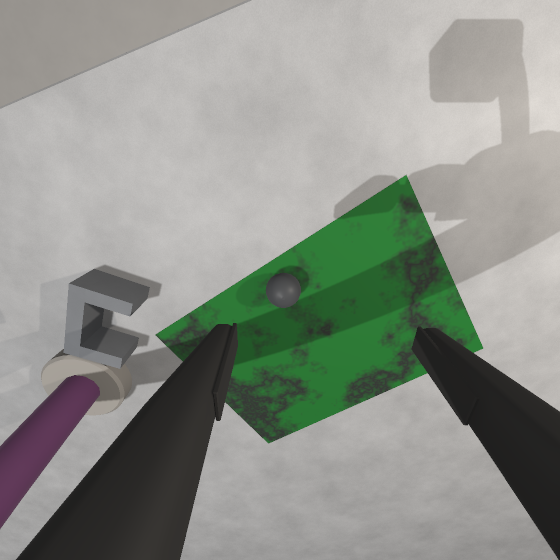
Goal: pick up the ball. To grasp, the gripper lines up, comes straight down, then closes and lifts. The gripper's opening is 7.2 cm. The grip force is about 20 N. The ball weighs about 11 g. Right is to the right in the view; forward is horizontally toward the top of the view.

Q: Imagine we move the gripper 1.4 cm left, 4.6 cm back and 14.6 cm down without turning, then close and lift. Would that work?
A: Yes.

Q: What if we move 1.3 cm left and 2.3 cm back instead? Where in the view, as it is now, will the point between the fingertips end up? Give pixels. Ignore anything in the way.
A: [293, 378]
